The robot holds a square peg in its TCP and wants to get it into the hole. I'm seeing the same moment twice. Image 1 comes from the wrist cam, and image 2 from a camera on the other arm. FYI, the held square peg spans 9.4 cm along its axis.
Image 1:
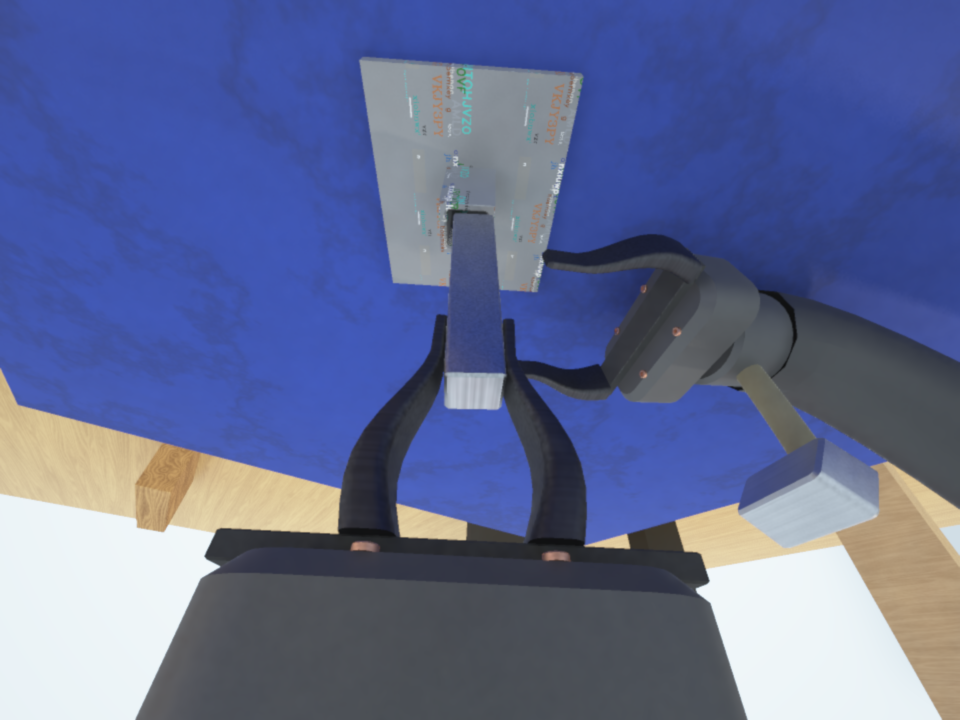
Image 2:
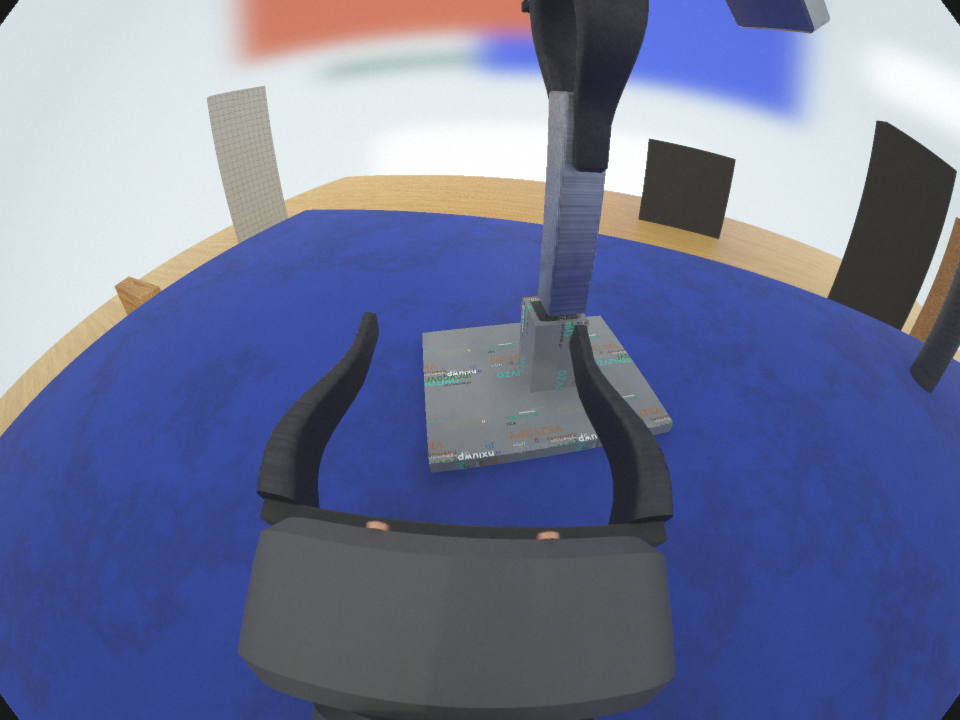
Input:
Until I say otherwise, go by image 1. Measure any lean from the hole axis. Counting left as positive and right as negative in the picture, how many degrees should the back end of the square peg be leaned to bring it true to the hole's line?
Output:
3°
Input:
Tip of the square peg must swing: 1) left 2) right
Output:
2
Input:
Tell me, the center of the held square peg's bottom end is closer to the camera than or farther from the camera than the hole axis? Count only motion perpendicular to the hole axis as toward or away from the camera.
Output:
closer
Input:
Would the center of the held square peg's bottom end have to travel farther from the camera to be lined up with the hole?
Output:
yes
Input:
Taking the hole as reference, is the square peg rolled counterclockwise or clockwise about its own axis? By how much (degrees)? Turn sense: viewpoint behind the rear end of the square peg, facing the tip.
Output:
0°
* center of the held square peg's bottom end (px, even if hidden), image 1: [473, 231]
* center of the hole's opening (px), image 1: [466, 230]
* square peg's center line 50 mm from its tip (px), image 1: [473, 300]
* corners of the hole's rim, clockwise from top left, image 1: [446, 210], [487, 212], [484, 249], [446, 246]
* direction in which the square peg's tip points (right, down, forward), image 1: [-0.02, -0.76, 0.65]
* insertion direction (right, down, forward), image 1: [0.03, -0.75, 0.66]
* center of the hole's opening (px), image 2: [554, 308]
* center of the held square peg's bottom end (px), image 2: [561, 305]
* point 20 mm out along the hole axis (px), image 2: [558, 270]
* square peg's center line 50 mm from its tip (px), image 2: [572, 202]
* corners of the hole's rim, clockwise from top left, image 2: [530, 299], [566, 297], [580, 317], [541, 320]
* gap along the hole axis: 0.0036 m
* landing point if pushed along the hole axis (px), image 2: [560, 311]
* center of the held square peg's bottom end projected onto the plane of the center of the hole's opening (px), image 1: [473, 227]
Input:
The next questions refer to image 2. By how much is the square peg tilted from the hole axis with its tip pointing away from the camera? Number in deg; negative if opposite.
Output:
3
